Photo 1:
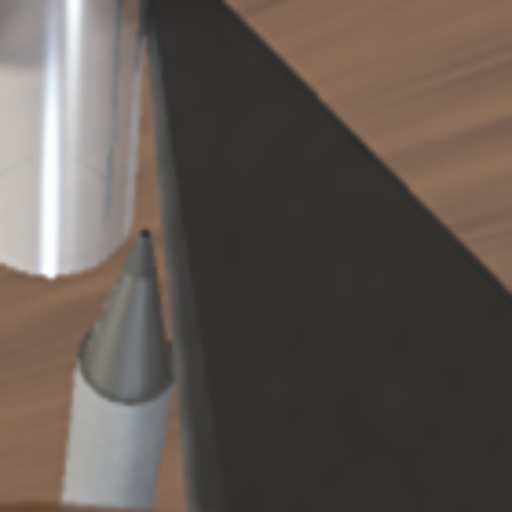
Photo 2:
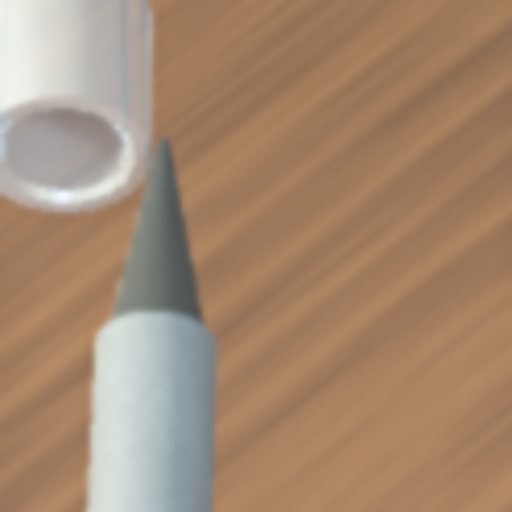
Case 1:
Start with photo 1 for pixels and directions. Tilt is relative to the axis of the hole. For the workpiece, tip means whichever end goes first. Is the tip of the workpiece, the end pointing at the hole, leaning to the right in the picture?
Yes
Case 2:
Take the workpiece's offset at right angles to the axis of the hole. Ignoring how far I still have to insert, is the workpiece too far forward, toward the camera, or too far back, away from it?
It's too far forward.
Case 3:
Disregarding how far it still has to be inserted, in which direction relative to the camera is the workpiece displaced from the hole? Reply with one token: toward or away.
toward
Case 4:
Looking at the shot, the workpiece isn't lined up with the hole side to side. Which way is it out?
Right
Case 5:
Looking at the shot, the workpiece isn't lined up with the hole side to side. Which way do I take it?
Left
